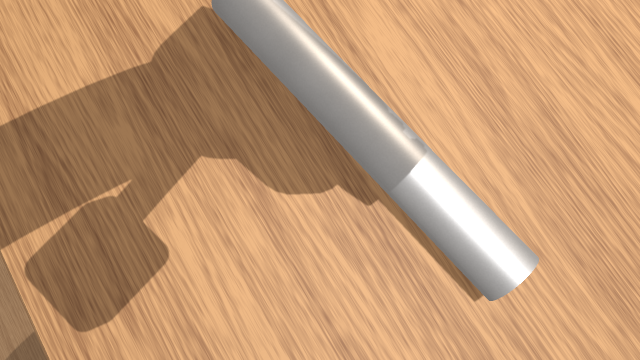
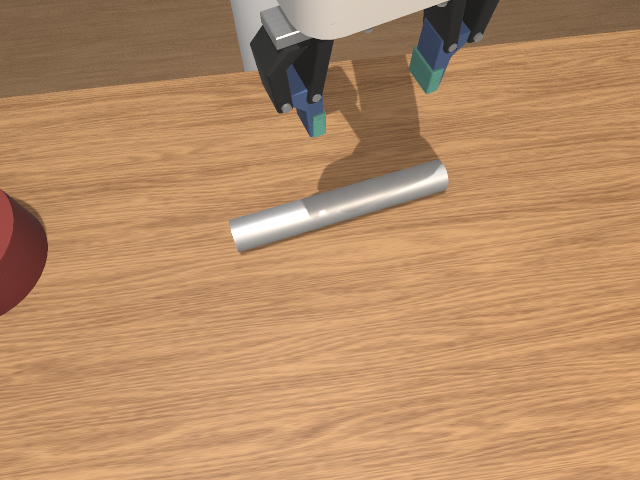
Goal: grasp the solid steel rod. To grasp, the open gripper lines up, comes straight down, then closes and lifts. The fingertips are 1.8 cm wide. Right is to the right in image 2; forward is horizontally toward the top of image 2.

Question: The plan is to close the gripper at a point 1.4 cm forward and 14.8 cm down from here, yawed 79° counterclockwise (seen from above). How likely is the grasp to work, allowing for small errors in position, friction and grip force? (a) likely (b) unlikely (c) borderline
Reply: a
